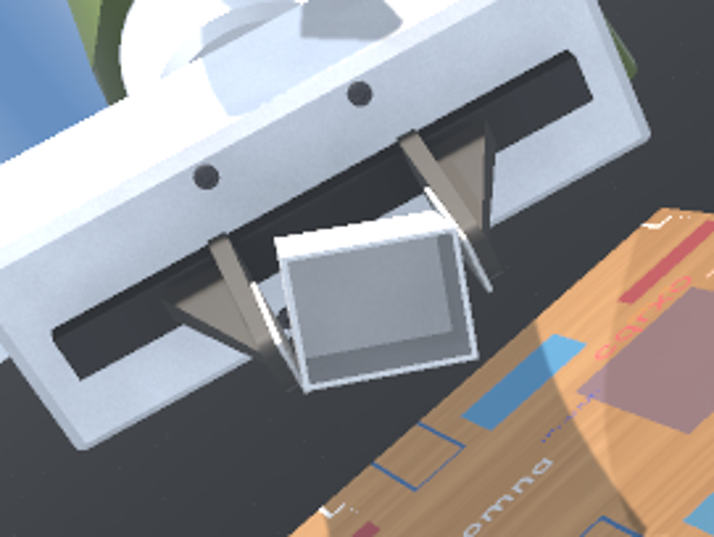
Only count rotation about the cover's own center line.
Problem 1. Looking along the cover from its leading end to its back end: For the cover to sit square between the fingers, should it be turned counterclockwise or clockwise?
counterclockwise
